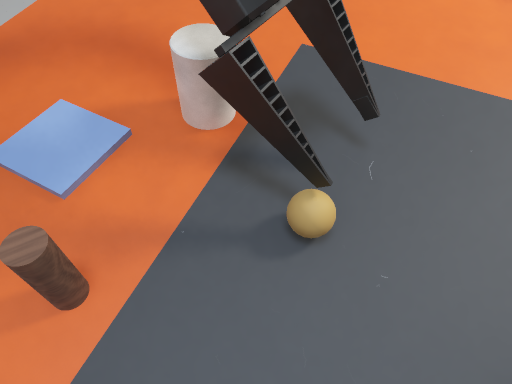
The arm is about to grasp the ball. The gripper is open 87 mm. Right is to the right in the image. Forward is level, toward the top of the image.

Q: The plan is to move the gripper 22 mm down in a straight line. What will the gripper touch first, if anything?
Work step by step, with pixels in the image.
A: Path of the gripper's tip: (350, 149) to (344, 166)
Height above the table: 44 mm to 23 mm
After 4 mm, a finger hits the ball at (315, 190).
Answer: The ball
